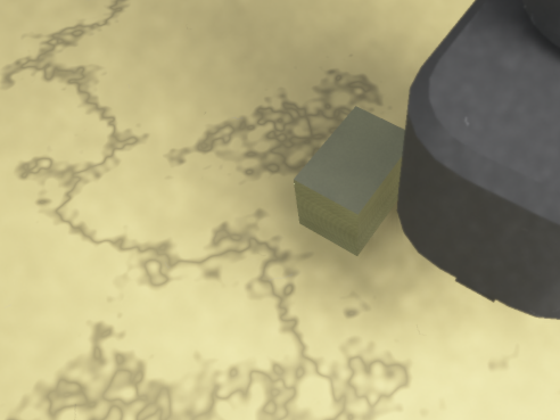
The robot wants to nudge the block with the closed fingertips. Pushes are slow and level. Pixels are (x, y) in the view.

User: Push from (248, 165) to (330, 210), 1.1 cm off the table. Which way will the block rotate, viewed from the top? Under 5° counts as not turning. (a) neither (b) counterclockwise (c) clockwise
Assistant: b

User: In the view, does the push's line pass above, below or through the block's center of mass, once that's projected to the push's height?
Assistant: Below it

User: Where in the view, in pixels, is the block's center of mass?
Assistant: (356, 180)
